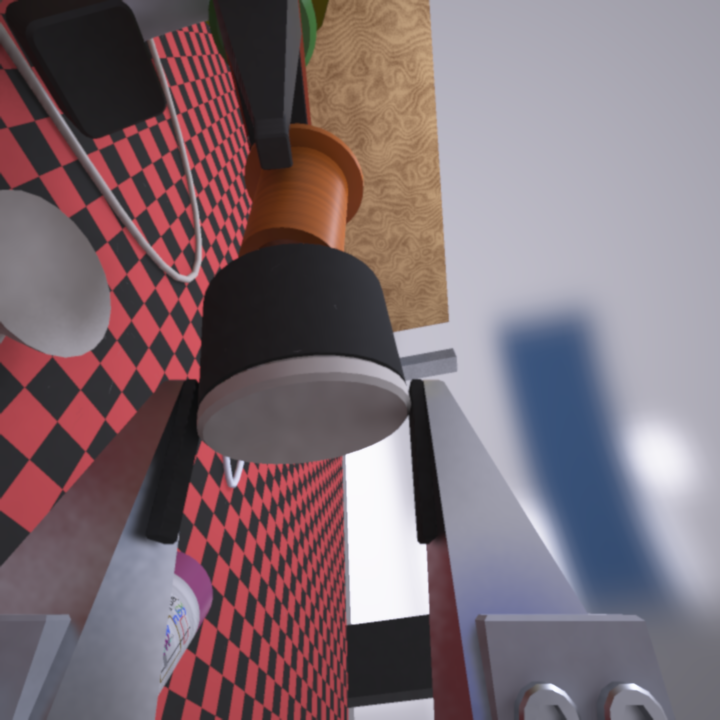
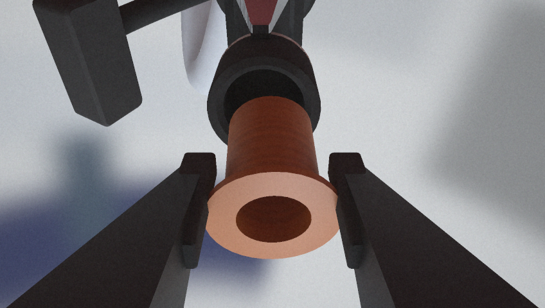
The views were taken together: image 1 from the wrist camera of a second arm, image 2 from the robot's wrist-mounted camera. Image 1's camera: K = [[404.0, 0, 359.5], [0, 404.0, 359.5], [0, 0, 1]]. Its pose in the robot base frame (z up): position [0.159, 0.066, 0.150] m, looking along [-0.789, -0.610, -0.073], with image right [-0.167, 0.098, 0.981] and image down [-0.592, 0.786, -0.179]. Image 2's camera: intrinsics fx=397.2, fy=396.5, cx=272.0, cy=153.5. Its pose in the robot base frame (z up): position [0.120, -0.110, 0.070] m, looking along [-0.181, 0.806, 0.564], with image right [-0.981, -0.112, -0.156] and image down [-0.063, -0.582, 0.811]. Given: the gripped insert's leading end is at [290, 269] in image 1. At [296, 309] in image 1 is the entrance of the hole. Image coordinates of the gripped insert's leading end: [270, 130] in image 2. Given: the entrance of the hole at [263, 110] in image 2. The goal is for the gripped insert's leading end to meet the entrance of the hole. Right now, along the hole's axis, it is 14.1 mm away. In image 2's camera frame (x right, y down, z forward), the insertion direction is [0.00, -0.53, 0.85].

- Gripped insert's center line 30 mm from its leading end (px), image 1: [303, 191]
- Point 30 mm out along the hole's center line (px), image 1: [287, 216]
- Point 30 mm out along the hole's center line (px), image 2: [261, 160]
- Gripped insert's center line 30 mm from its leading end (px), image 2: [273, 209]
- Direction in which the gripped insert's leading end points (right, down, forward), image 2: [-0.03, -0.68, 0.73]
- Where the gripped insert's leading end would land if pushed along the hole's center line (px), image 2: [270, 109]
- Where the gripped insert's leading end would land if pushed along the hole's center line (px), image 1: [295, 316]

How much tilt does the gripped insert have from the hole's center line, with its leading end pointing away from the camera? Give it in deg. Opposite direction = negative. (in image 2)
-10.9

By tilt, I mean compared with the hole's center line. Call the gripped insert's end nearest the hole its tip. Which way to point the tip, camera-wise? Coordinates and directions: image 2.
Away from the camera.

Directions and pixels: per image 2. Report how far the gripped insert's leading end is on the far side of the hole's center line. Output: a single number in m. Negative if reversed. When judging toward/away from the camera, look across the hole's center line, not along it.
-0.0006

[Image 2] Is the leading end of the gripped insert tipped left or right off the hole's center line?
Left

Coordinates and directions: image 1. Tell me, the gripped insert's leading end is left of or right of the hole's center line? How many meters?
Left, 0.0004 m
